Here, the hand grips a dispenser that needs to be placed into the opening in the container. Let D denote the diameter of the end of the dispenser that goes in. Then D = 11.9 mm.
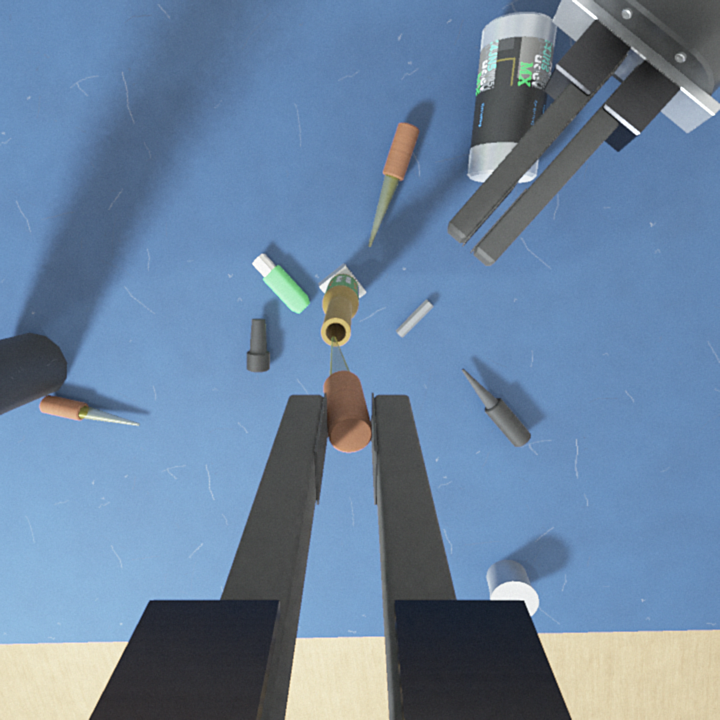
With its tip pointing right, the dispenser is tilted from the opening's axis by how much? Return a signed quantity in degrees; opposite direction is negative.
-8

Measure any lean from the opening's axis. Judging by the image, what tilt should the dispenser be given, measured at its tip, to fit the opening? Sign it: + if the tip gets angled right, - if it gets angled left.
8°

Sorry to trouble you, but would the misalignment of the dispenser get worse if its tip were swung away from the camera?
No

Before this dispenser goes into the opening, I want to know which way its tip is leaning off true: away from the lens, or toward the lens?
Toward the lens

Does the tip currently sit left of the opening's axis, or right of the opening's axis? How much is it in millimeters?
1 mm left

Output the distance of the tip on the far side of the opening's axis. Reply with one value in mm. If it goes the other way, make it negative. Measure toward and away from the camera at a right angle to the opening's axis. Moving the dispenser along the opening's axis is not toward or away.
-2

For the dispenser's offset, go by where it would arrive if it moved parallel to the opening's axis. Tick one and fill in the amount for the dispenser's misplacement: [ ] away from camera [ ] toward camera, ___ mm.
Toward camera, 2 mm
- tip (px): (333, 338)
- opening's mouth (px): (335, 332)
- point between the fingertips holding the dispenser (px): (349, 415)
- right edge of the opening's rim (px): (346, 334)
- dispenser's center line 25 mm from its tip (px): (337, 357)
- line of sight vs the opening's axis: 18°
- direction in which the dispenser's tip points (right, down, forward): [-0.12, -0.43, 0.90]
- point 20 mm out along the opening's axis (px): (334, 343)
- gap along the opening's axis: 18 mm
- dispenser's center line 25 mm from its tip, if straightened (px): (331, 354)
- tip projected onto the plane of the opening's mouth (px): (335, 328)
